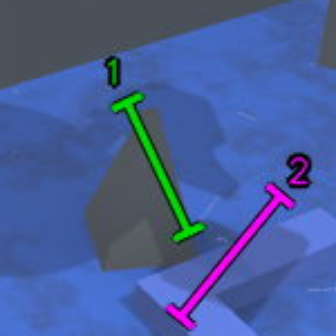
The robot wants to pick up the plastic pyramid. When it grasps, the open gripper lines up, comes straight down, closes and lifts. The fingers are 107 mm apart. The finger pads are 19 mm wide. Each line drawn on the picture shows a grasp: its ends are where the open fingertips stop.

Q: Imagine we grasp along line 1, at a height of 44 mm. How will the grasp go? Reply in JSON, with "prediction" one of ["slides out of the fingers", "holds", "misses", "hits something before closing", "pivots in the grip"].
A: {"prediction": "holds"}
